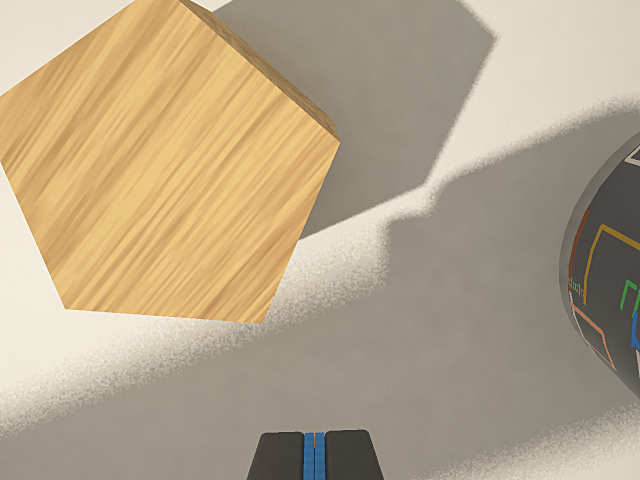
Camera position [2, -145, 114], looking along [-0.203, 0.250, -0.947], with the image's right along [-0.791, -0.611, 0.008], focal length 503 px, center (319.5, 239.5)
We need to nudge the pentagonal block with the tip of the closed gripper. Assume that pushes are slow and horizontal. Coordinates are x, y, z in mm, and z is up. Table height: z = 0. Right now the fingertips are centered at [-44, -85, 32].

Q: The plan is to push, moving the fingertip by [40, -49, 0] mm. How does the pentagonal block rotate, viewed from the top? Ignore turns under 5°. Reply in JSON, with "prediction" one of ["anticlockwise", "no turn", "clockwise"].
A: {"prediction": "anticlockwise"}

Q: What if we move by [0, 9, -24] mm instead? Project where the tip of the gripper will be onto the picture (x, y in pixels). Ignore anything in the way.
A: [294, 413]

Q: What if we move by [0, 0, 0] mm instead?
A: [315, 461]
